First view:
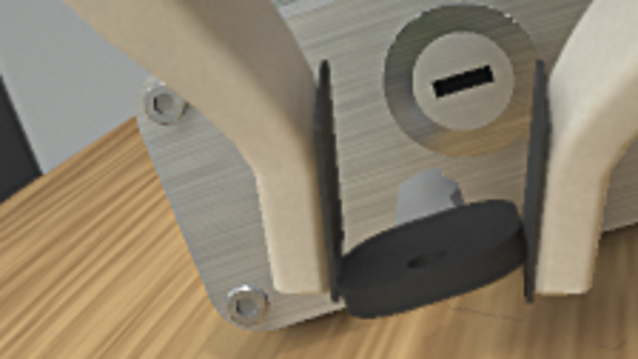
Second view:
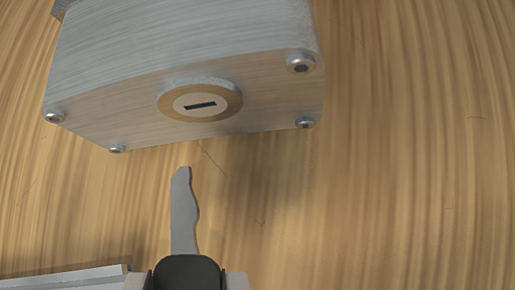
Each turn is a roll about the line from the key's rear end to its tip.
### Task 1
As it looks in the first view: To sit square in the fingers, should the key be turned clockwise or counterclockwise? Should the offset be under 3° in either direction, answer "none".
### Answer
Clockwise

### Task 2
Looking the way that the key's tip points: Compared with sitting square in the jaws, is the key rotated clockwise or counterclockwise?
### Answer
Counterclockwise
